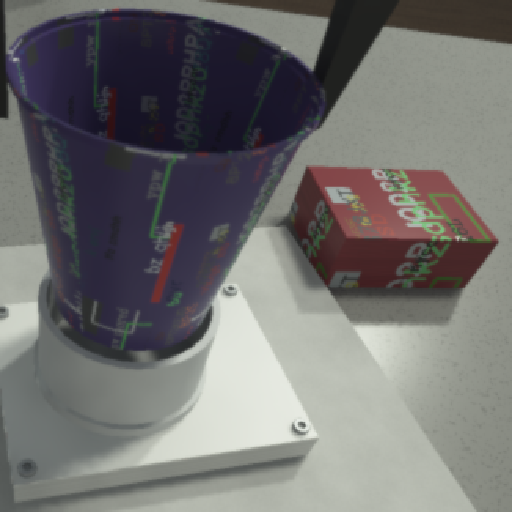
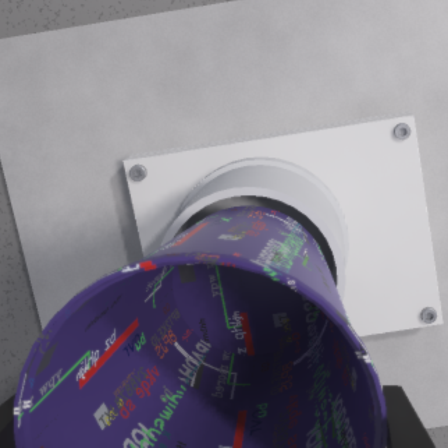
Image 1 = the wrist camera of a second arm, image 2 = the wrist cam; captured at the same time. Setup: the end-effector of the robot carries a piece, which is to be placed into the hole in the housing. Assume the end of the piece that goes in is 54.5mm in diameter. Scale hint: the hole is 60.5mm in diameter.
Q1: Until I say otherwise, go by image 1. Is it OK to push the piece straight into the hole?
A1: Yes. It's lined up and straight, so guide it straight in.
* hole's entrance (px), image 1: (130, 298)
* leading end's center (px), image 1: (130, 294)
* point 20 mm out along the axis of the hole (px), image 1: (137, 254)
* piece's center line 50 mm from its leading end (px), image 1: (151, 167)
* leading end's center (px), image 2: (249, 282)
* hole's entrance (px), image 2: (250, 279)
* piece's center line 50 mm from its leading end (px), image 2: (223, 364)
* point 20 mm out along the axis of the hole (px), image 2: (241, 306)
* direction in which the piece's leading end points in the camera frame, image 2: [0.00, -0.15, 0.99]
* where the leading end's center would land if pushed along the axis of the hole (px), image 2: (250, 279)
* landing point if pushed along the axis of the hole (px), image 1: (130, 298)
